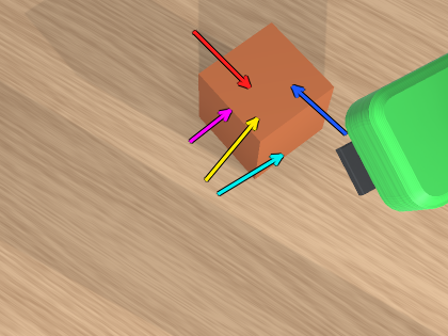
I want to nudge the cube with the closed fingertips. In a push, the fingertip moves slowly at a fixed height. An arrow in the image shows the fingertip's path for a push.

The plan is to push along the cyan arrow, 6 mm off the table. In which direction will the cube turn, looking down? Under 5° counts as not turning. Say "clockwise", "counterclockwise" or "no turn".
counterclockwise
